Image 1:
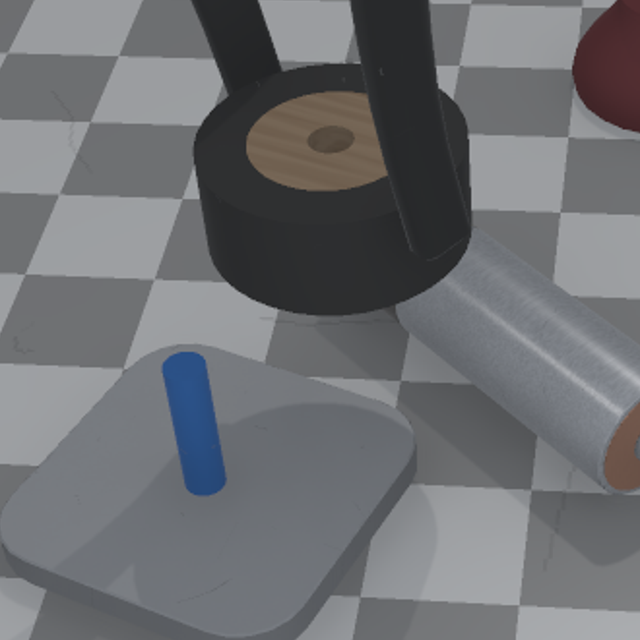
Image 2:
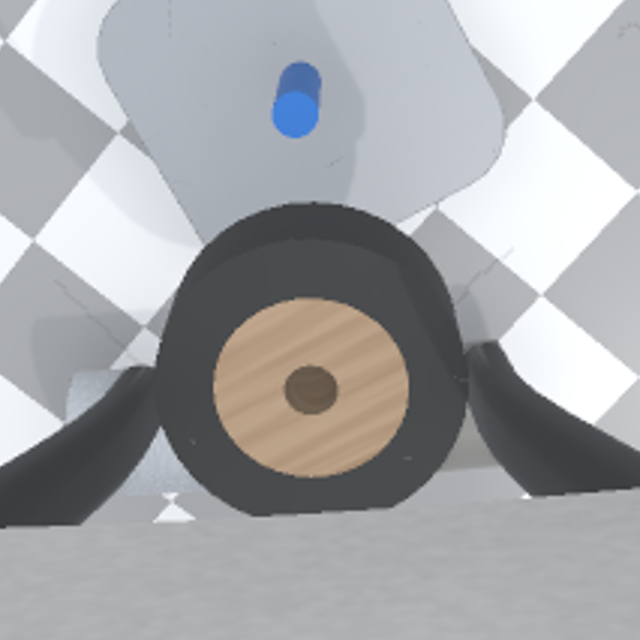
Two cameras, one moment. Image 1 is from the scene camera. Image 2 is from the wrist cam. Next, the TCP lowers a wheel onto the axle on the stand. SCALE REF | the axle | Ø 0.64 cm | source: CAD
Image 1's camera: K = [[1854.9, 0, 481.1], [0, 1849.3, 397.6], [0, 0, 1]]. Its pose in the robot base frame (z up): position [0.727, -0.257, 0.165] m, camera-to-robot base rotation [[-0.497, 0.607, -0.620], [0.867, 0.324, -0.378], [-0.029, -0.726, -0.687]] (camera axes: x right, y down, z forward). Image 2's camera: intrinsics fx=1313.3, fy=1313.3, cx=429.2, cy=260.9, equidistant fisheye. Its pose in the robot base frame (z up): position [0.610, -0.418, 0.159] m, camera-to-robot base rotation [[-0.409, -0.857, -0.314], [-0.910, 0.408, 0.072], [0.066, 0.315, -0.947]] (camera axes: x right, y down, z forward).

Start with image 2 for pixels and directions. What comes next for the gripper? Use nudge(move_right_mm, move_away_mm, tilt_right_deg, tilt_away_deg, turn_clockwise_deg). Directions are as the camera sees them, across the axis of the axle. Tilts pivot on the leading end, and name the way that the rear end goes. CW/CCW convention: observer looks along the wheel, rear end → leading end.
nudge(-5.0, -28.7, 0, 0, 0)
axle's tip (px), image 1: [183, 366]
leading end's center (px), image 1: [340, 233]
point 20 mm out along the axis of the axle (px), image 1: [163, 259]
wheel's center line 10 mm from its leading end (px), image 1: [335, 179]
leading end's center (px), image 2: [313, 339]
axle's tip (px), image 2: [295, 114]
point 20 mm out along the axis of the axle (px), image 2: [289, 149]
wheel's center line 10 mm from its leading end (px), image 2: [311, 368]
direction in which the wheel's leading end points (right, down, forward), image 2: [-0.07, -0.32, 0.95]
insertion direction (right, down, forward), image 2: [-0.07, -0.32, 0.95]
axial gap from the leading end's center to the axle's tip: 9.1 mm
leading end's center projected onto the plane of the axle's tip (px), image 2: [314, 315]
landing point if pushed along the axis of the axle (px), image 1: [345, 280]
